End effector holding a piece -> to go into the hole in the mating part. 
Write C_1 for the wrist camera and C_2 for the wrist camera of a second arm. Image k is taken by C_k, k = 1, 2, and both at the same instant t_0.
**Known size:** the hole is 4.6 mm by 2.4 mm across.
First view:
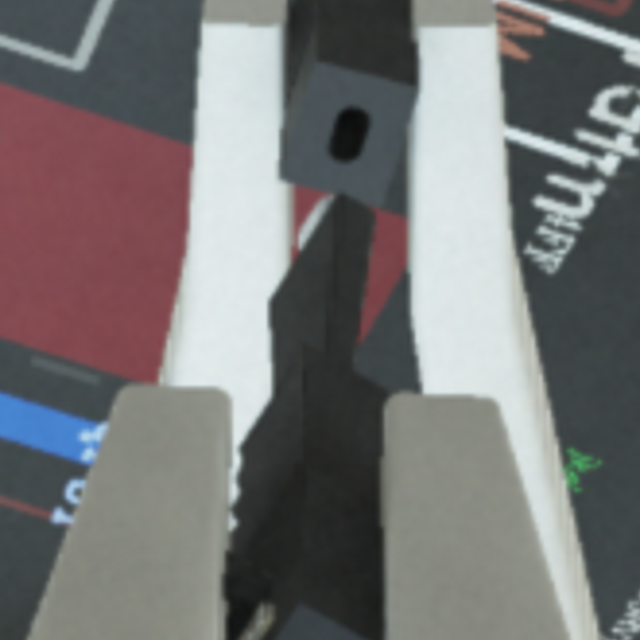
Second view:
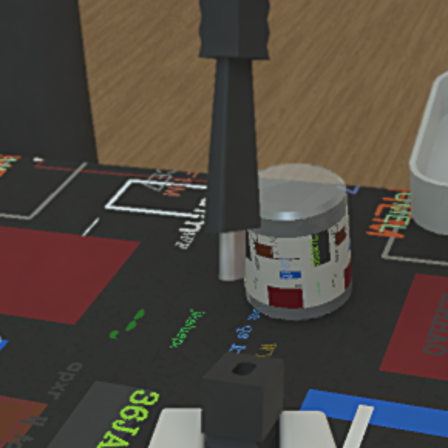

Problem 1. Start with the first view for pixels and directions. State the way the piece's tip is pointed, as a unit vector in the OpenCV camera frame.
[0.03, -0.22, 0.97]
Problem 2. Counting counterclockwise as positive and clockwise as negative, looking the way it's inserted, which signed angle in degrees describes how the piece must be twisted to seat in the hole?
15°
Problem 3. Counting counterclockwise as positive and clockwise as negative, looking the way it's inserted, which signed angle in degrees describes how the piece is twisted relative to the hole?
-15°
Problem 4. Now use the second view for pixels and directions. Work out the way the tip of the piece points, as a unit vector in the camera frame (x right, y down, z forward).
[-0.01, 1.00, 0.02]
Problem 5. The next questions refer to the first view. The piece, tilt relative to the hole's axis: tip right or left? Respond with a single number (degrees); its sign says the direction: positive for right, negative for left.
1
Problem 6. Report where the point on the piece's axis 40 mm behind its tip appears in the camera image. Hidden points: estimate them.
[307, 548]
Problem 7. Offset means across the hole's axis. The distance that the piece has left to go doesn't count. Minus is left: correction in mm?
1.7 mm
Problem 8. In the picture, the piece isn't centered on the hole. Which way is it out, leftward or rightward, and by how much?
Leftward, 1.7 mm
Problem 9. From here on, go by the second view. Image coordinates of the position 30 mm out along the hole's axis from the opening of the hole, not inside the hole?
[250, 127]
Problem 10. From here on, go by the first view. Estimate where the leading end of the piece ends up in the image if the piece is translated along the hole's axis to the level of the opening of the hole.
[324, 134]
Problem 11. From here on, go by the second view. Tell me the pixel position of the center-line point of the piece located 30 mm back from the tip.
[234, 31]
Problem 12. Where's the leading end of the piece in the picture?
[232, 278]
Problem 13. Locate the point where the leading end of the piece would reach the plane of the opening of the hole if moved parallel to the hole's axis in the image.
[230, 368]
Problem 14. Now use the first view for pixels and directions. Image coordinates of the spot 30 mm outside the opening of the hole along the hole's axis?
[350, 391]
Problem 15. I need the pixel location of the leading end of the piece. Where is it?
[323, 222]
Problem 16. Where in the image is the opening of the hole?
[349, 134]
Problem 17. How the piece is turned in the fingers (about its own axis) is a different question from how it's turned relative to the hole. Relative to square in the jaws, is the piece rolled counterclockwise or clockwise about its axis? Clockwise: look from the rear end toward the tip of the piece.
Clockwise
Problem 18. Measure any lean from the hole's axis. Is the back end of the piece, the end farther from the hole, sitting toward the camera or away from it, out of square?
Toward the camera
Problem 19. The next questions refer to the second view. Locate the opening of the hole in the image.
[244, 368]
